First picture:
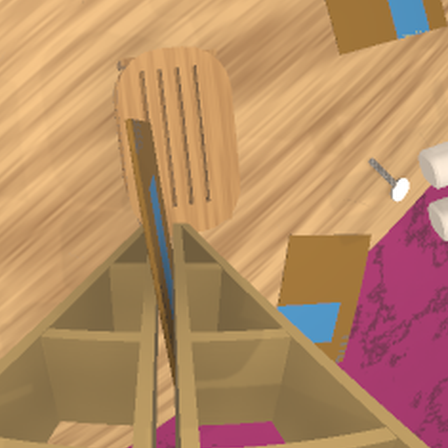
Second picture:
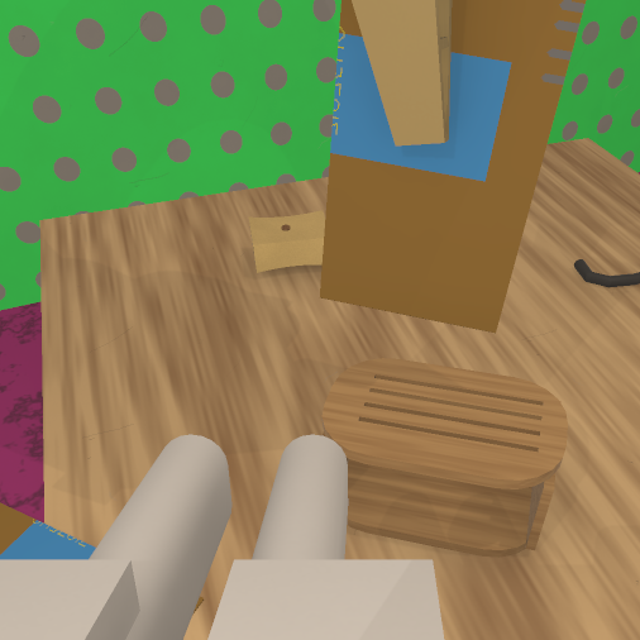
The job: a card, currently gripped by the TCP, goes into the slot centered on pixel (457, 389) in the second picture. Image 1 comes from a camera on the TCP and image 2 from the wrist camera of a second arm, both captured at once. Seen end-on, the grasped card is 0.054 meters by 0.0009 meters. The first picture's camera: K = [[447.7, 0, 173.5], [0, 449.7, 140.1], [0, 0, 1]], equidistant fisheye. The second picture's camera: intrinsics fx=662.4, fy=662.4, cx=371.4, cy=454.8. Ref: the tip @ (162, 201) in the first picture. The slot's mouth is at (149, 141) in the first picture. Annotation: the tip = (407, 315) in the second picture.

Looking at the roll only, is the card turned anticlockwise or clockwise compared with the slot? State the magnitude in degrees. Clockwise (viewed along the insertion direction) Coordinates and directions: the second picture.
2.4 degrees anticlockwise
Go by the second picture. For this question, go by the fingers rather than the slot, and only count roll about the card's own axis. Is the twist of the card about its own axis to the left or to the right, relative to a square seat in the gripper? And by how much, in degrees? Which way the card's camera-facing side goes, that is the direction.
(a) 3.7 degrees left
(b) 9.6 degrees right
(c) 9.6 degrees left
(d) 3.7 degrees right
b
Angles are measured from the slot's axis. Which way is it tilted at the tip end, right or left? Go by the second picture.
left
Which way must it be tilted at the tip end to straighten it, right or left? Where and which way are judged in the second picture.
right
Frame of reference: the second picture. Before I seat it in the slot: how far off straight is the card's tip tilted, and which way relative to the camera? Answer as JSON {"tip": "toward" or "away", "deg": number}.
{"tip": "toward", "deg": 7.4}
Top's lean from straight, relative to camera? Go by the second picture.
7.4° away from the camera.
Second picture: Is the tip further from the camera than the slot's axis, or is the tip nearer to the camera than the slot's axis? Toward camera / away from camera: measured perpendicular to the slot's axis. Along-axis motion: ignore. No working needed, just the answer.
further
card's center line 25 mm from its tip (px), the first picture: (161, 215)
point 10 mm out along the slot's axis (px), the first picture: (152, 144)
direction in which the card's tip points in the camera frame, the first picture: [-0.02, -0.03, 1.00]
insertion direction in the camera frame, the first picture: [-0.17, -0.10, 0.98]
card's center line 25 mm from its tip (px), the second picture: (420, 234)
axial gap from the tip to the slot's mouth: 25.4 mm
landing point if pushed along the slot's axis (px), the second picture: (403, 379)
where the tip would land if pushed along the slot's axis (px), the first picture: (153, 186)
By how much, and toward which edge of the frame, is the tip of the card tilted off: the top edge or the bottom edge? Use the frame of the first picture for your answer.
3.8° toward the bottom edge
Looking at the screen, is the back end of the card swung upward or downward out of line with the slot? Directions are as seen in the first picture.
upward
